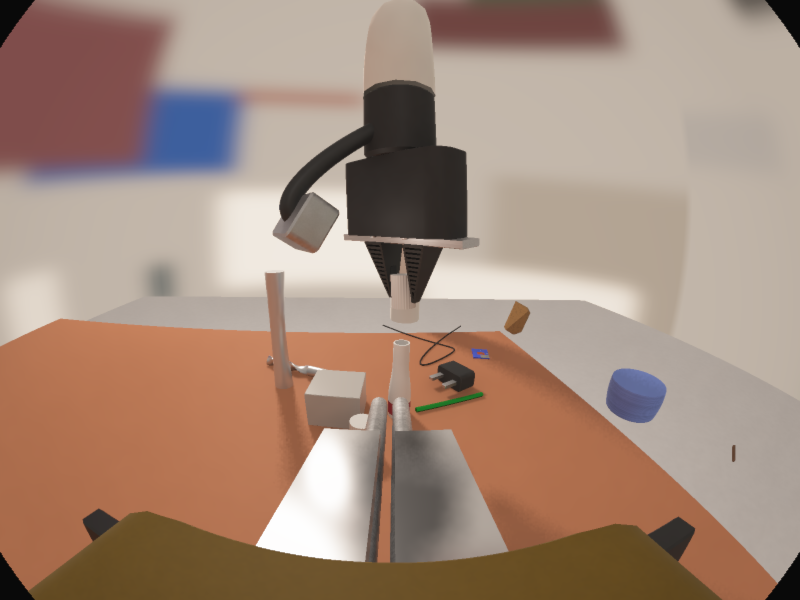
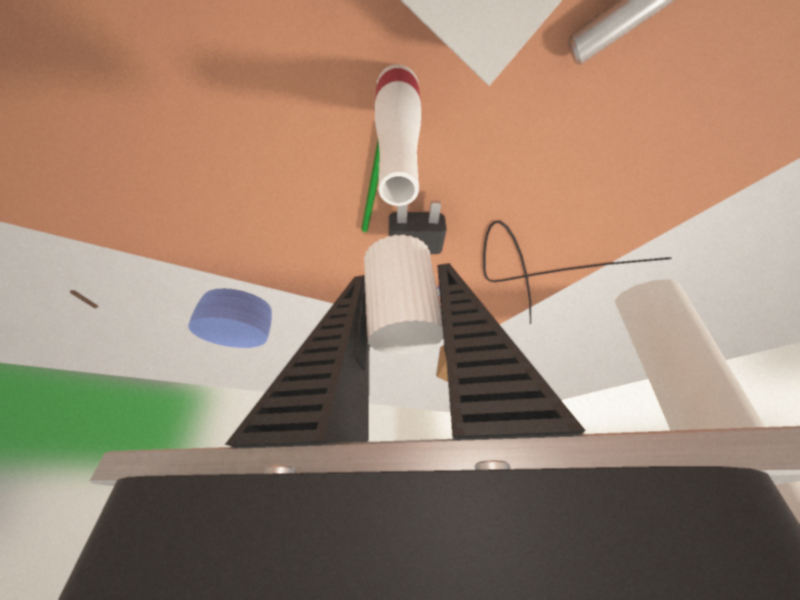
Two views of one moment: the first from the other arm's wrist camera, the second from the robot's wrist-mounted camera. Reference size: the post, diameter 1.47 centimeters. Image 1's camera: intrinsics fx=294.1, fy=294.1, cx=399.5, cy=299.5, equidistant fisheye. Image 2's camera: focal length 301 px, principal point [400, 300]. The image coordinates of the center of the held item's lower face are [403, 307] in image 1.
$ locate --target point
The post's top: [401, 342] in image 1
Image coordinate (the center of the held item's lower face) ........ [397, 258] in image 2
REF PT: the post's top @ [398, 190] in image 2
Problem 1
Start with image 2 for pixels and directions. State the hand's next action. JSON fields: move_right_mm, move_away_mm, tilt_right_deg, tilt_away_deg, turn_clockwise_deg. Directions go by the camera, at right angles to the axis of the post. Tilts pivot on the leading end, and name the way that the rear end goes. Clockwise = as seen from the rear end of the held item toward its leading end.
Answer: {"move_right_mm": 0.7, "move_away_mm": 0.1, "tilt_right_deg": -5, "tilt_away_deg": 1, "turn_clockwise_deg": 0}

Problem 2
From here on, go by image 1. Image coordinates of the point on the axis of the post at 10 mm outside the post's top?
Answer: [402, 331]

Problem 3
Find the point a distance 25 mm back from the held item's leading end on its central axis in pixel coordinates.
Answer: [402, 277]

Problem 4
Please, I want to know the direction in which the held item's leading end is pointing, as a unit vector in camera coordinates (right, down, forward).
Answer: [0.03, 0.98, 0.17]

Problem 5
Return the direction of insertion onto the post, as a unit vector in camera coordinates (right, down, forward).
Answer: [-0.04, 0.97, 0.23]

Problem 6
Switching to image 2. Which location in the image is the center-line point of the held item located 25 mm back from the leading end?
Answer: [405, 330]

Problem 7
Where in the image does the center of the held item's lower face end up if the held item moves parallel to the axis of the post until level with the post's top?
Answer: [396, 190]

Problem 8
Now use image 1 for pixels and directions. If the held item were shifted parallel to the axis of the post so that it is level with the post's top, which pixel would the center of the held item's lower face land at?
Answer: [402, 342]
